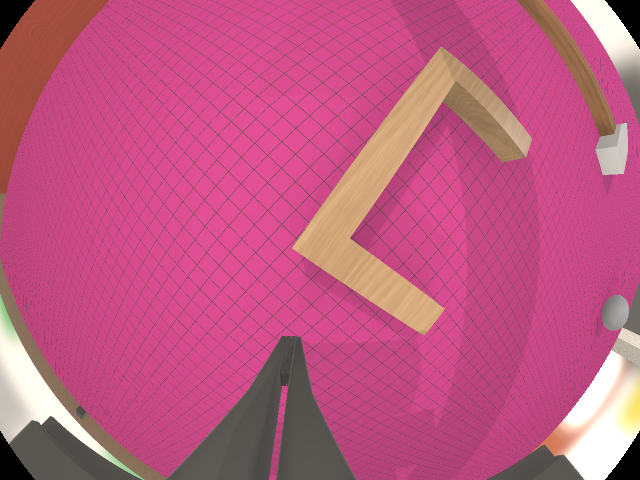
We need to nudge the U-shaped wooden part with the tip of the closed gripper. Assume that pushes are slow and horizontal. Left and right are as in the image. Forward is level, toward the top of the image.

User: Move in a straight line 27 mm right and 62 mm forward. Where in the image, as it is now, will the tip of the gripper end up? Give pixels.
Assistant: (359, 194)

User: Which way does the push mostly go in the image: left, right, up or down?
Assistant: up

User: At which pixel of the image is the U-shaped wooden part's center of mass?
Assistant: (420, 163)

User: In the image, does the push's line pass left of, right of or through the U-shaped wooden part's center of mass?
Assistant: Left of it

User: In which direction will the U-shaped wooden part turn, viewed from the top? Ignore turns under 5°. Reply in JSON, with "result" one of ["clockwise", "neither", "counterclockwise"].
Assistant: {"result": "clockwise"}
